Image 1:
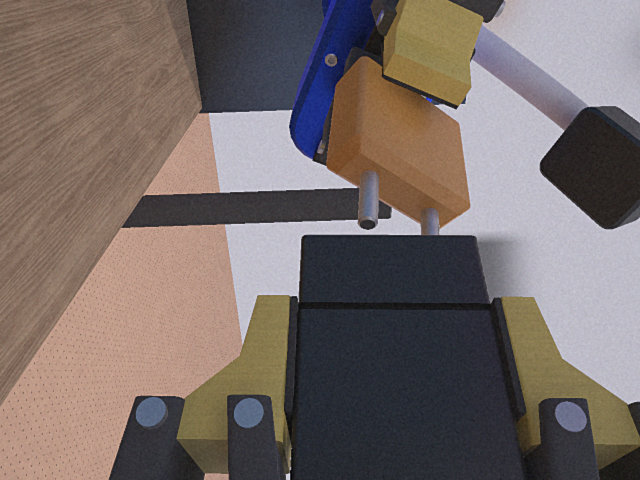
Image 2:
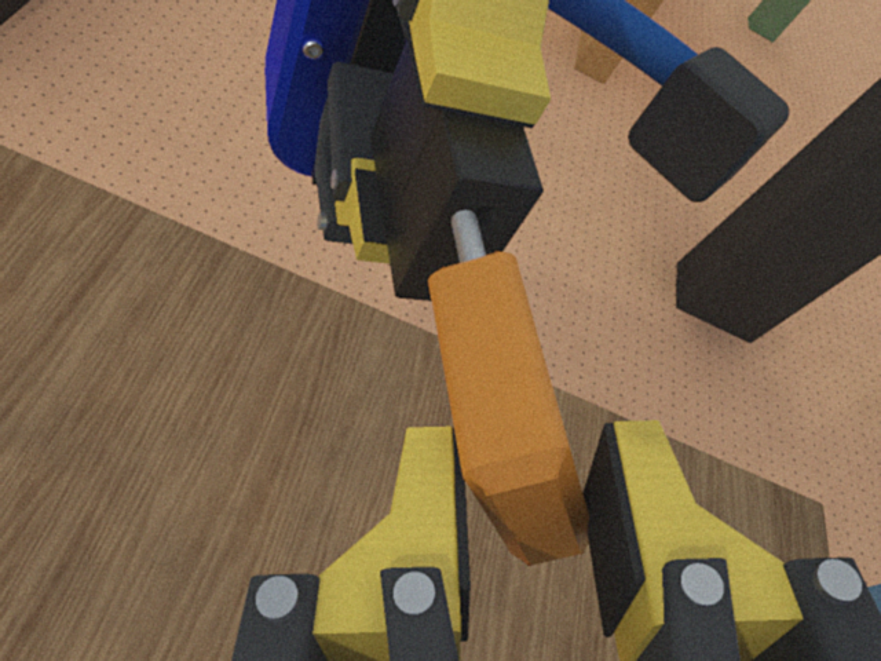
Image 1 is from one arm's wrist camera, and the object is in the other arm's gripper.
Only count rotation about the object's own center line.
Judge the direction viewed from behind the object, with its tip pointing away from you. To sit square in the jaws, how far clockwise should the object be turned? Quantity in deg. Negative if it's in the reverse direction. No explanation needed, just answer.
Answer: 14
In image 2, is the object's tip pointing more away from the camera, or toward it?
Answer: away
